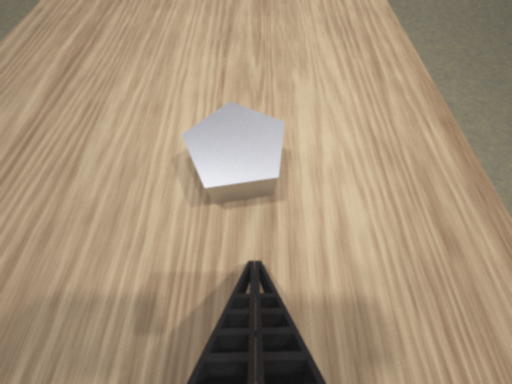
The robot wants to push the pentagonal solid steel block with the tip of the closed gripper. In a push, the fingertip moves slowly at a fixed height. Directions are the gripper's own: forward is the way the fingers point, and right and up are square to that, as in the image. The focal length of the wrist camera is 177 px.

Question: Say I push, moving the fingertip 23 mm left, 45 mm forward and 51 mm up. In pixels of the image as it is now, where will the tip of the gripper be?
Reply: (224, 172)

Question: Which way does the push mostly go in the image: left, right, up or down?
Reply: up

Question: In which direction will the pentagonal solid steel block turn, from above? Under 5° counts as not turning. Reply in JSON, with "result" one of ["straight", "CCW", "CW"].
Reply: {"result": "CW"}
